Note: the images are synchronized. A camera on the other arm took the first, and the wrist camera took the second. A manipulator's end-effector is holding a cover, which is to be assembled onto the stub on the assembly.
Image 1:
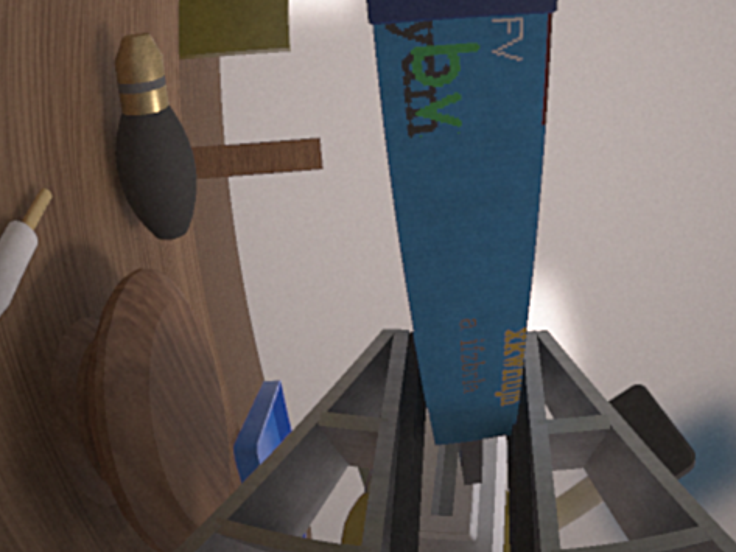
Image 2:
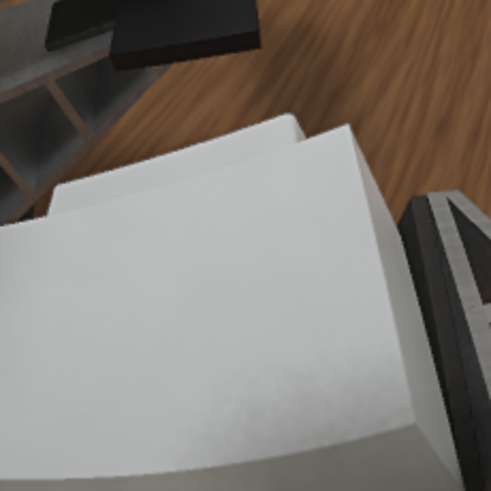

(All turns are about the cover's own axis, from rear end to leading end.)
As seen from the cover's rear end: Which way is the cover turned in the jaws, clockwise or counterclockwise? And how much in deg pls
26° counterclockwise
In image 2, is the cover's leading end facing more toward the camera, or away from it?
Away
